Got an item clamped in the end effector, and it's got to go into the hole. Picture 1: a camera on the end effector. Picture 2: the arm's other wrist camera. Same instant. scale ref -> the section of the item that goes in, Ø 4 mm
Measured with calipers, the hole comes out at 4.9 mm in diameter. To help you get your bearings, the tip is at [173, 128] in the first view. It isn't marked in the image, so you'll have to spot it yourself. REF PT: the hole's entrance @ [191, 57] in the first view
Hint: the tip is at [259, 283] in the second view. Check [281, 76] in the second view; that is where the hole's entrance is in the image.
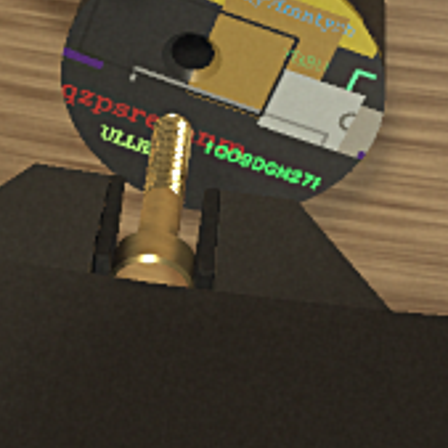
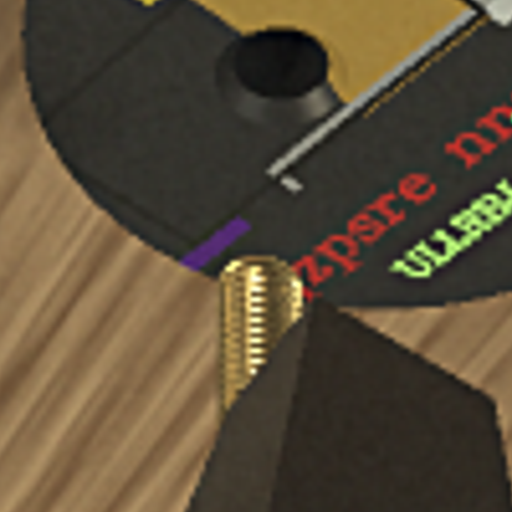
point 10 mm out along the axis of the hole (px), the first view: [180, 109]
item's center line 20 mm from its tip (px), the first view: [154, 259]
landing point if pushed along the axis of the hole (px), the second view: [263, 73]
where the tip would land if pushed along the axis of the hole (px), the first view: [190, 50]

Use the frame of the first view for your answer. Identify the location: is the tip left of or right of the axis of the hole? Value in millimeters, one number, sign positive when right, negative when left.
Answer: 0

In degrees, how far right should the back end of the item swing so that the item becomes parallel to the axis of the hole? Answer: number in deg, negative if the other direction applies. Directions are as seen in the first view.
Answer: -2.8
